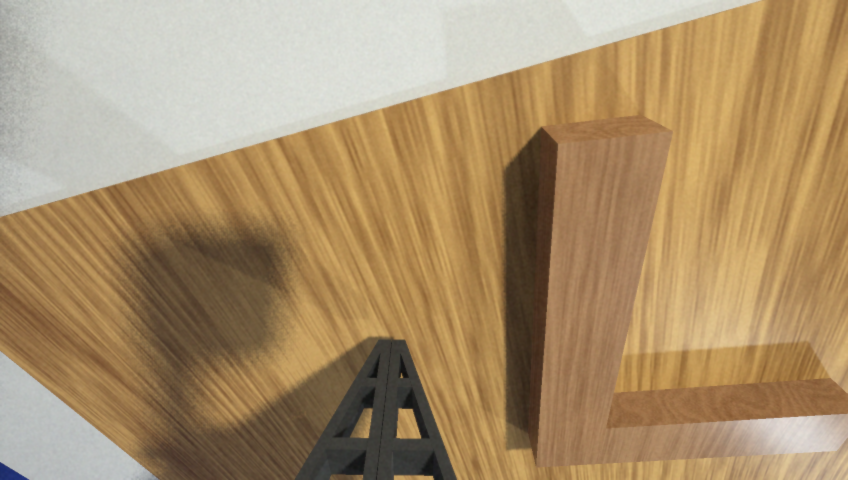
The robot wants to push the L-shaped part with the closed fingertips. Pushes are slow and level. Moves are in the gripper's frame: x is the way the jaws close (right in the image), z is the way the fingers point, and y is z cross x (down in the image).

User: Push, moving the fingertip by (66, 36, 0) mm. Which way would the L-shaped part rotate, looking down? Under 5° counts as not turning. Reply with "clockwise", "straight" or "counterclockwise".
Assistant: counterclockwise

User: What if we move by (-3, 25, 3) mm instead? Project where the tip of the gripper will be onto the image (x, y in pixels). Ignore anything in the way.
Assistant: (385, 390)

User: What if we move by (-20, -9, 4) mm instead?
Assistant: (331, 319)

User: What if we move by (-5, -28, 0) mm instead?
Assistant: (371, 280)

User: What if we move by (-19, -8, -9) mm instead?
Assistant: (326, 353)

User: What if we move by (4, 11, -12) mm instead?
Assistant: (401, 402)

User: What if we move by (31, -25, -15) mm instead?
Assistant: (502, 328)
